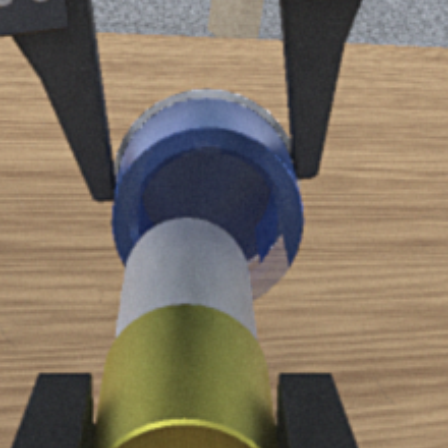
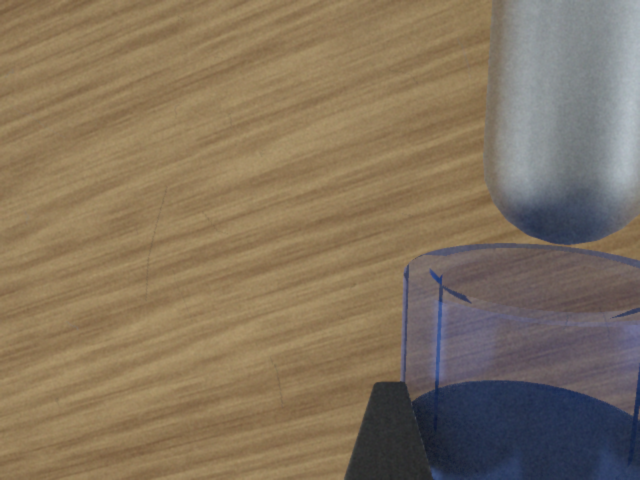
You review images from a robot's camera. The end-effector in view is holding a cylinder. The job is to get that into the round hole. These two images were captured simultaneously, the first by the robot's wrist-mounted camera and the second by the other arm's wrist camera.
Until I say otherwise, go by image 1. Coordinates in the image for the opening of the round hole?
(207, 224)
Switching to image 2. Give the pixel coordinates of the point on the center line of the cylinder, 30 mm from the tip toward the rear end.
(579, 39)
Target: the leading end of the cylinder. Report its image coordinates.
(561, 240)
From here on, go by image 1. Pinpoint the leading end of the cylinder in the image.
(187, 260)
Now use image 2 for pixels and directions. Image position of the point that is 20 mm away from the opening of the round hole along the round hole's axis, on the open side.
(552, 137)
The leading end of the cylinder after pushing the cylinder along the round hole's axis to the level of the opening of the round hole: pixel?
(559, 263)
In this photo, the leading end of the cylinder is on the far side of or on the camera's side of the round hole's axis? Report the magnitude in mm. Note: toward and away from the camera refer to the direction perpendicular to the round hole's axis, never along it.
Far side, 7.6 mm
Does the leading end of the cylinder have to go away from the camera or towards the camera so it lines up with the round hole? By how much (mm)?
Towards, 7.6 mm
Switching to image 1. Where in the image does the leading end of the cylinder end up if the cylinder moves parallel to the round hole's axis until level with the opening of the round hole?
(187, 254)
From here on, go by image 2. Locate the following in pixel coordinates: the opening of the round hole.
(541, 274)
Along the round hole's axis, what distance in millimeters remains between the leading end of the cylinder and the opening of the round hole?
3.6 mm
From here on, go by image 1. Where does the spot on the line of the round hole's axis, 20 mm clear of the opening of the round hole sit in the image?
(209, 257)
